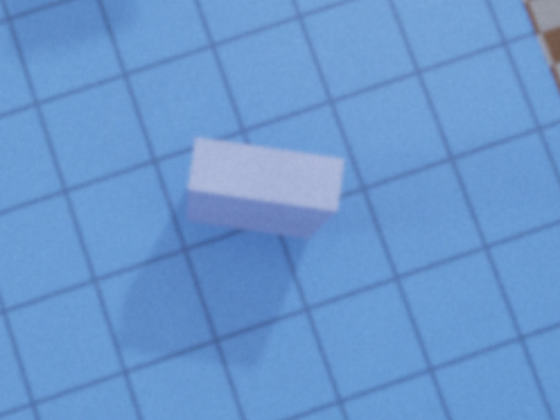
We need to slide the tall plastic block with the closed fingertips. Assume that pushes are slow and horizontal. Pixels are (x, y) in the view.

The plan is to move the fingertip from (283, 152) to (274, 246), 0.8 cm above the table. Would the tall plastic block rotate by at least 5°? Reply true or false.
true
